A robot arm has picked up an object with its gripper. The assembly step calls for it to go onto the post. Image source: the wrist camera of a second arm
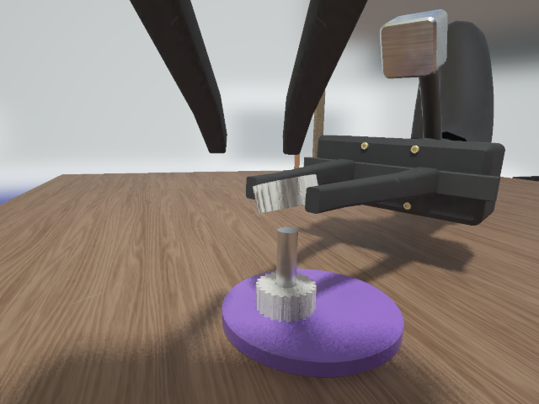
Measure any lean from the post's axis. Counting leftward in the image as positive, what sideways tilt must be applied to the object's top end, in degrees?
-12.5°

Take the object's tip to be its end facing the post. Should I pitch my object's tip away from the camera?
Yes.
